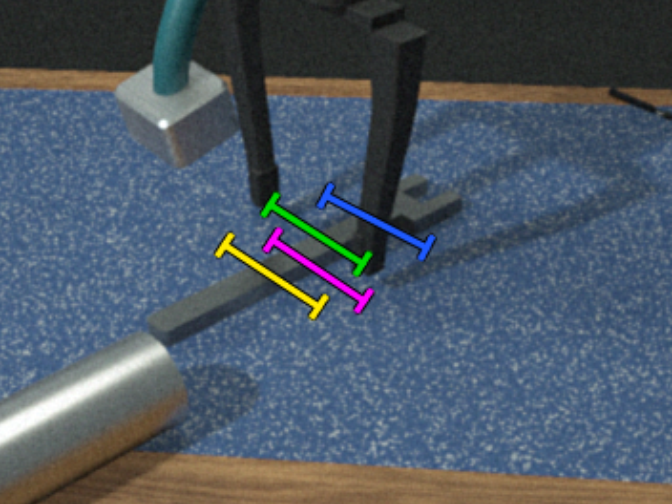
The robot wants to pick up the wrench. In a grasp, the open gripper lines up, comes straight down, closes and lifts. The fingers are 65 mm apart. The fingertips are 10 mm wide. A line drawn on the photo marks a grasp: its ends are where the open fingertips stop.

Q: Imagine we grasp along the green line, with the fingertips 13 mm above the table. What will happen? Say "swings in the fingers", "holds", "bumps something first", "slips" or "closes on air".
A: closes on air
